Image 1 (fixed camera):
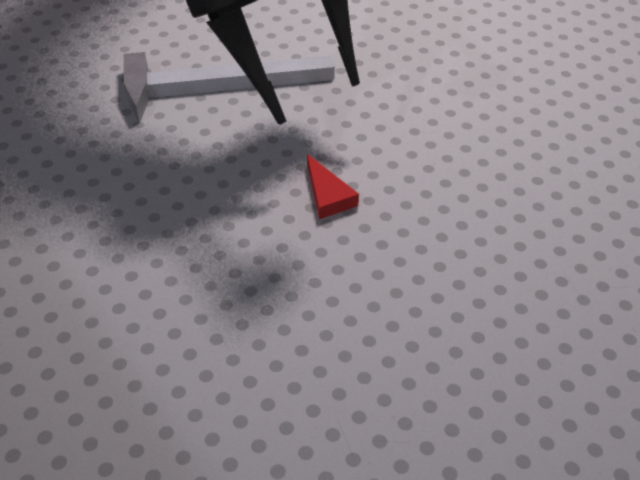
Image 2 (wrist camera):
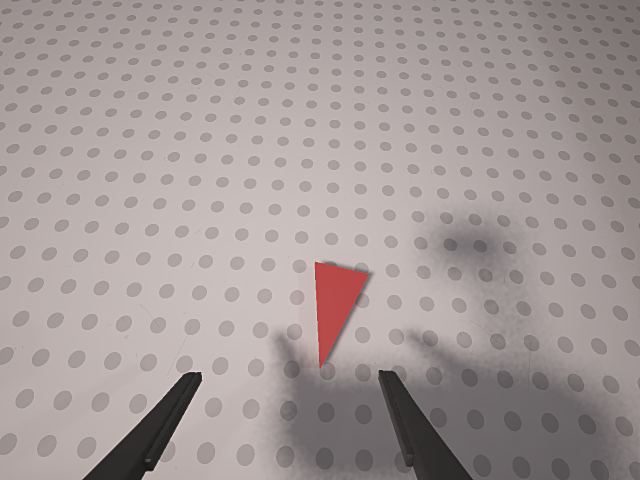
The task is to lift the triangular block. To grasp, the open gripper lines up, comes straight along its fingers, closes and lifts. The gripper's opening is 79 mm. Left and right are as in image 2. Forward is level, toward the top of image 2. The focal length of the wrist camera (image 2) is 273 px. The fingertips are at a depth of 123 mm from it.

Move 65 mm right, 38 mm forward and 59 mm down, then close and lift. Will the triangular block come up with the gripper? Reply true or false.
false

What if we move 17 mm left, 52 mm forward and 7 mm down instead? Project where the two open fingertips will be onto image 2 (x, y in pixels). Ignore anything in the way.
[190, 268] and [337, 268]
